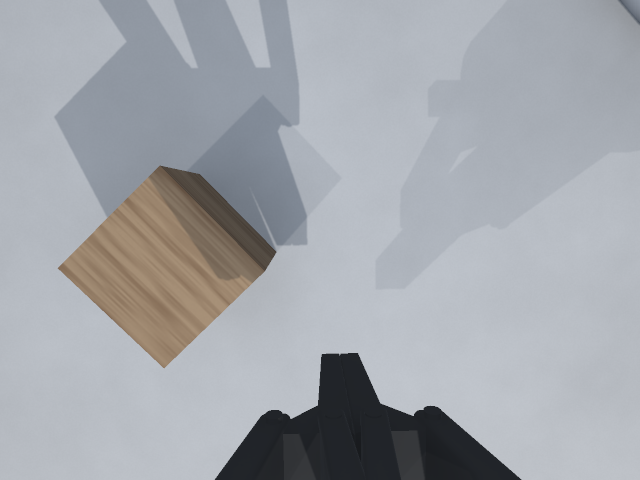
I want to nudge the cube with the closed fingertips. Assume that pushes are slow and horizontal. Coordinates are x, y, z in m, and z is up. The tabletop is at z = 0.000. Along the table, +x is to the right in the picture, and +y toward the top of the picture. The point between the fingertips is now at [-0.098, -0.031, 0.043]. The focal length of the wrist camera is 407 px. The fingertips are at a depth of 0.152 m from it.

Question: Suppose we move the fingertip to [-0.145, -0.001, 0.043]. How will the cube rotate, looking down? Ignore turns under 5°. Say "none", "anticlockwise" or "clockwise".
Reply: none
